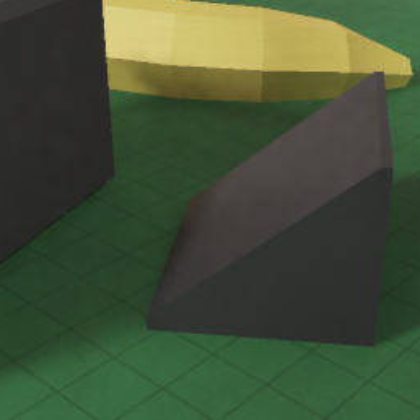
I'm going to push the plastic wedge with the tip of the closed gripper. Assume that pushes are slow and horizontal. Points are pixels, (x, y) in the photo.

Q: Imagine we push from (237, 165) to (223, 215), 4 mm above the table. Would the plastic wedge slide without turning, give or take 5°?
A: No.
